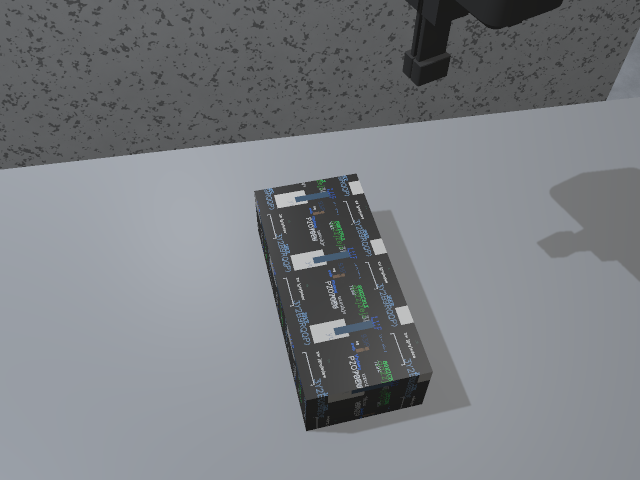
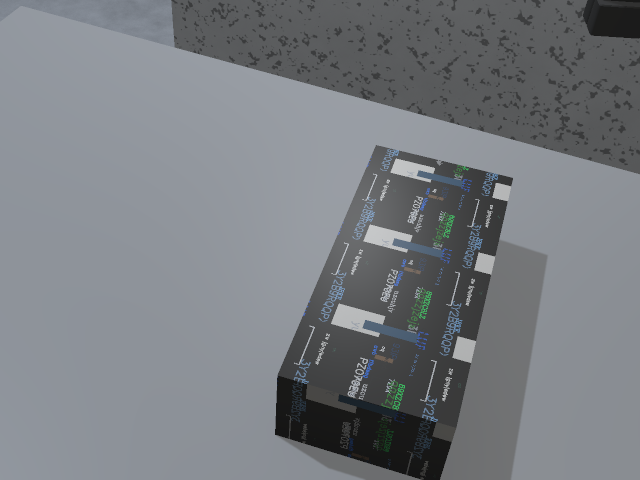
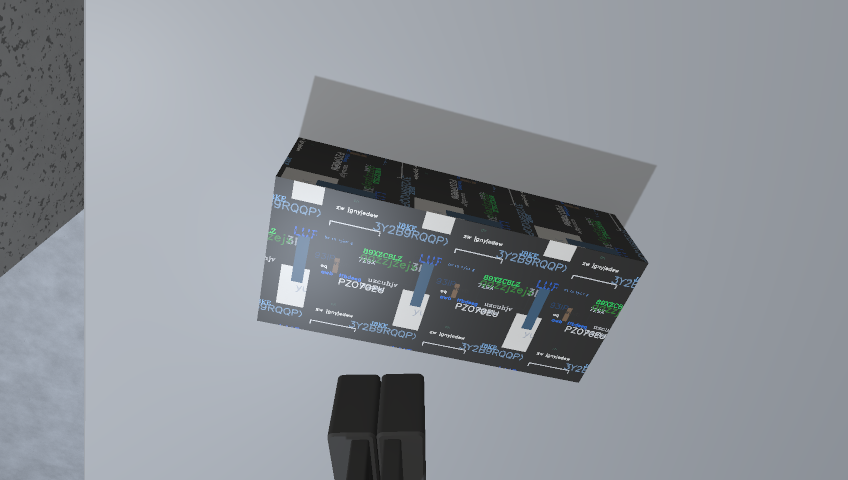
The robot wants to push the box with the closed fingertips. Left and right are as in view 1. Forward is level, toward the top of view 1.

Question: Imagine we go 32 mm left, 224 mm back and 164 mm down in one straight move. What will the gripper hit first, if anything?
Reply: Nothing
